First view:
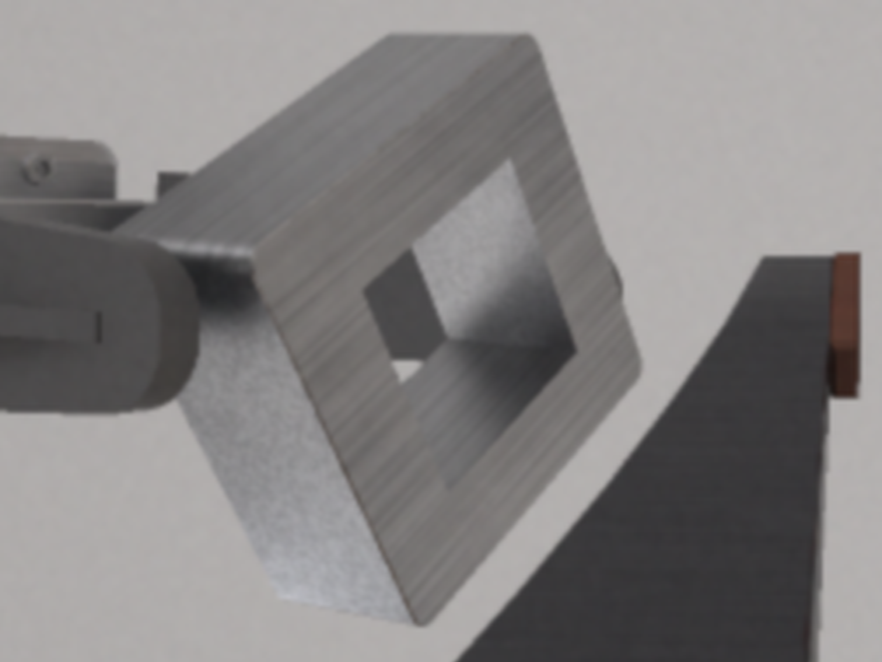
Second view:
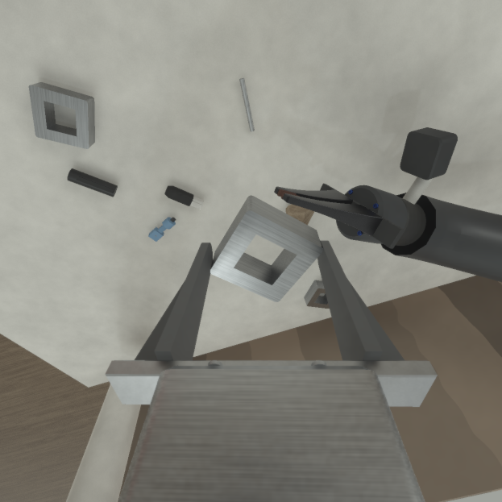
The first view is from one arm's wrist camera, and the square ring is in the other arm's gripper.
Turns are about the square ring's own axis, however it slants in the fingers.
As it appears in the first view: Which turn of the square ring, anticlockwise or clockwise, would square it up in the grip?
clockwise
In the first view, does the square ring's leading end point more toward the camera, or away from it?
toward
